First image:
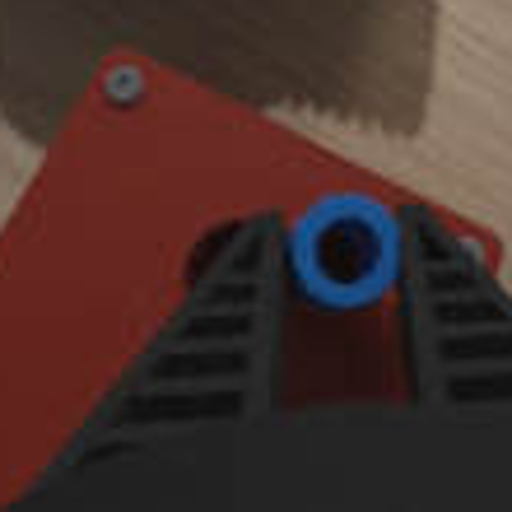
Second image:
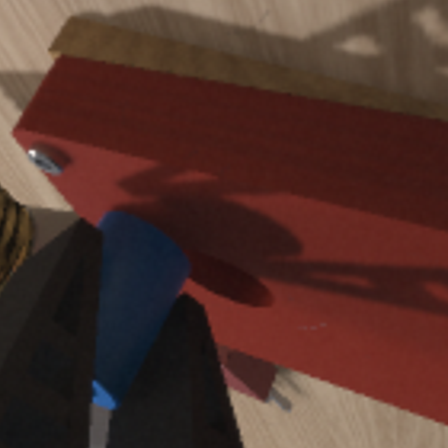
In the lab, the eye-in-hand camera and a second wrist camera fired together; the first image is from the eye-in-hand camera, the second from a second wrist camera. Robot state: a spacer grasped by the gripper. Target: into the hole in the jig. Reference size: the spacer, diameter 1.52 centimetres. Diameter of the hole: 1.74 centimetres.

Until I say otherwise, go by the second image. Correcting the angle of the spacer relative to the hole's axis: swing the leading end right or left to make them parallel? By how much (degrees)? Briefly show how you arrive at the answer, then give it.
Leading end at [146, 244]
10 mm back along its center line: [109, 306]
If it were straight, that would be at [115, 311]
The difference has a component of 7.8 px left
At about 7.19 px/mm, that's 7.8 / 7.19 = 1.1 mm
Its back end leans asin(1.1 / 10) = 6° that way, so its leading end points right
=> 6° left

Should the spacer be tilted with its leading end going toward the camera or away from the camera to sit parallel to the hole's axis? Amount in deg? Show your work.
Leading end at [146, 244]
10 mm back along its center line: [109, 306]
If it were straight, that would be at [115, 311]
The difference has a component of 1.1 px toward the camera
At about 1.66 px/mm, that's 1.1 / 1.66 = 0.7 mm
Its back end leans asin(0.7 / 10) = 4° that way, so its leading end points away from the camera
=> 4° toward

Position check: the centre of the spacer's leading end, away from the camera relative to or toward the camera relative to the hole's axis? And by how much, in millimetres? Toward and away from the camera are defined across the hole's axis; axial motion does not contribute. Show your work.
Leading end at [146, 244], hole at [221, 279]
Gap along the axis ≈ 2.0 mm
Pushed straight in, it lands at [151, 231]
Its miss has a component of 12.5 px toward the camera
Scale that way ≈ 2.0 px/mm
Offset = 12.5 / 2.0 = 6.2 mm
=> 6.2 mm toward

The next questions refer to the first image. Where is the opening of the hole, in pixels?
[240, 276]

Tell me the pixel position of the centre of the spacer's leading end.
[330, 260]

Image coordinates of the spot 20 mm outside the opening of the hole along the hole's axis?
[228, 270]

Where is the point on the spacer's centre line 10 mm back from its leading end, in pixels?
[339, 255]

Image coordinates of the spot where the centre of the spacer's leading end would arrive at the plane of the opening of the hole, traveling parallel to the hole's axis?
[331, 261]
